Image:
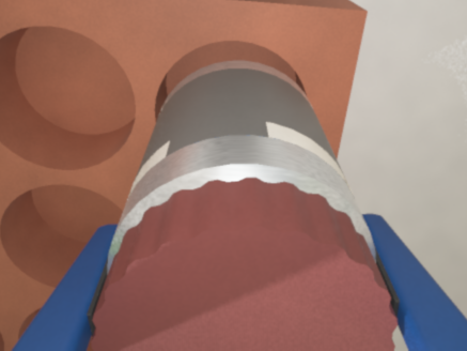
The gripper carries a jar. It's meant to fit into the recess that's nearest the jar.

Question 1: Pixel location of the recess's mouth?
(231, 115)
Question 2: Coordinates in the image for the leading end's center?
(237, 133)
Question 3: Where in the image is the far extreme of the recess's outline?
(233, 179)
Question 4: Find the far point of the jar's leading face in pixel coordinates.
(238, 193)
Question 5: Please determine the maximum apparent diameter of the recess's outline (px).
153 px
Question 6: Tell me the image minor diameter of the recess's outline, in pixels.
138 px
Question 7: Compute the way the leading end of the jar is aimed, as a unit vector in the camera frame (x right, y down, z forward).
[-0.02, -0.38, 0.92]
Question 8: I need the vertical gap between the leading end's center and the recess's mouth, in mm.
8.3 mm
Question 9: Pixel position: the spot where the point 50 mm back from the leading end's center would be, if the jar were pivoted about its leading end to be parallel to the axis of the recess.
(241, 241)
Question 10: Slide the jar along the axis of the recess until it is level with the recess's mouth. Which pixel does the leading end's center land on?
(236, 122)
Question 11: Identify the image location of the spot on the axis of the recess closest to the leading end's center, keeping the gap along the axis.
(231, 126)
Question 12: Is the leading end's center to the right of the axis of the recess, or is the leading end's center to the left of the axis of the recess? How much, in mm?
right, 1.6 mm
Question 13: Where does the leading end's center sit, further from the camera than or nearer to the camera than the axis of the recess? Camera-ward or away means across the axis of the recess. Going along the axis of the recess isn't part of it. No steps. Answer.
further
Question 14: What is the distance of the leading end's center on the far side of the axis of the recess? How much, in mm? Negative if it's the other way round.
2.9
